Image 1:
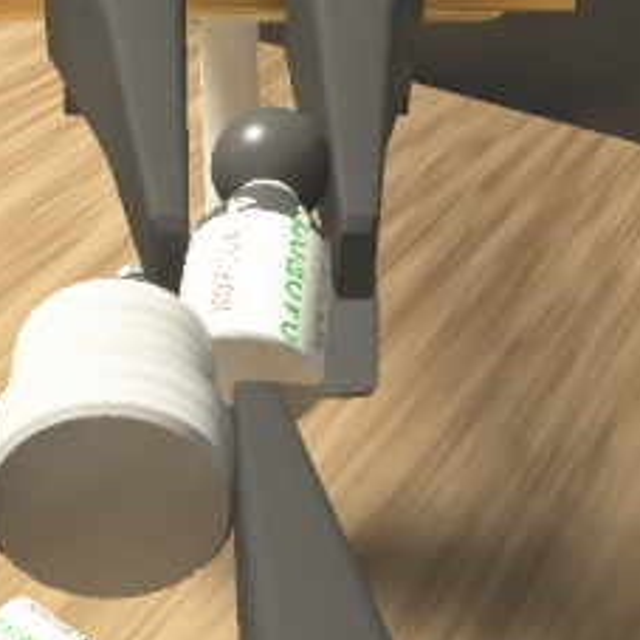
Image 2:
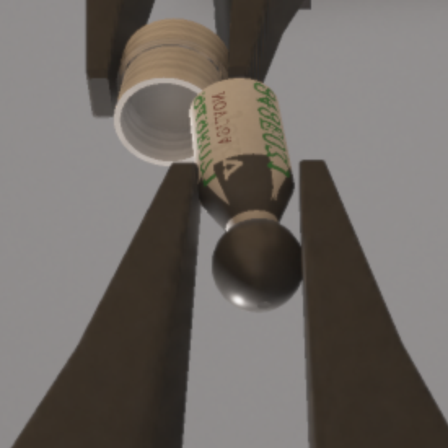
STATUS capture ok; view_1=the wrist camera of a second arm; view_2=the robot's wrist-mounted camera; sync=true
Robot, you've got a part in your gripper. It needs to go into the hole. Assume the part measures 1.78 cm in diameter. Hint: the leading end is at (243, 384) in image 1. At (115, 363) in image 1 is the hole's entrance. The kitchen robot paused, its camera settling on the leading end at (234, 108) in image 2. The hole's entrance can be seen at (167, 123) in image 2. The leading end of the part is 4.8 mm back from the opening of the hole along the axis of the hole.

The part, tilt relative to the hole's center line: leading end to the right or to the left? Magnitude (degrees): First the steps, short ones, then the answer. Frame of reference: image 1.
Leading end at (243, 384)
30 mm back along its center line: (266, 203)
If it were straight, that would be at (234, 246)
The difference has a component of 31.2 px to the right
At about 7.73 px/mm, that's 31.2 / 7.73 = 4.0 mm
Its back end leans asin(4.0 / 30) = 8° that way, so its leading end points to the left
=> left, 8°
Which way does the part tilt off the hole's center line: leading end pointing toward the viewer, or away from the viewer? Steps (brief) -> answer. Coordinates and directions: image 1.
Leading end at (243, 384)
30 mm back along its center line: (266, 203)
If it were straight, that would be at (234, 246)
The difference has a component of 47.1 px toward the viewer
At about 6.62 px/mm, that's 47.1 / 6.62 = 7.1 mm
Its back end leans asin(7.1 / 30) = 14° that way, so its leading end points away from the viewer
=> away
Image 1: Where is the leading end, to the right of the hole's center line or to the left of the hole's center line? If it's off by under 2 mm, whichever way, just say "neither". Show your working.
Leading end at (243, 384), hole at (115, 363)
Gap along the axis ≈ 4.8 mm
Pushed straight in, it lands at (245, 410)
Its miss has a component of 128.8 px to the right
Scale that way ≈ 9.04 px/mm
Offset = 128.8 / 9.04 = 14.2 mm
=> right
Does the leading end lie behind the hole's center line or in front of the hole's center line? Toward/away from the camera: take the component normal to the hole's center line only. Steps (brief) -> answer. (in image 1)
Leading end at (243, 384), hole at (115, 363)
Gap along the axis ≈ 4.8 mm
Pushed straight in, it lands at (245, 410)
Its miss has a component of 48.5 px away from the viewer
Scale that way ≈ 7.24 px/mm
Offset = 48.5 / 7.24 = 6.7 mm
=> behind
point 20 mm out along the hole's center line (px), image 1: (120, 265)
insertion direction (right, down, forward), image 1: [0.00, 0.53, -0.85]
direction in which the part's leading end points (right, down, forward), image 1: [-0.13, 0.71, -0.69]
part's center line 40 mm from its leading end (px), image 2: (260, 279)
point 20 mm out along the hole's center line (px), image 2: (157, 182)
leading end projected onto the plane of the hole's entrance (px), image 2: (235, 95)
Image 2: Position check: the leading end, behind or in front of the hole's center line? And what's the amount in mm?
in front, 8.8 mm
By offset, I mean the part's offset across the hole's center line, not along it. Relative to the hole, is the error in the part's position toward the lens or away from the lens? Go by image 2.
Toward the lens
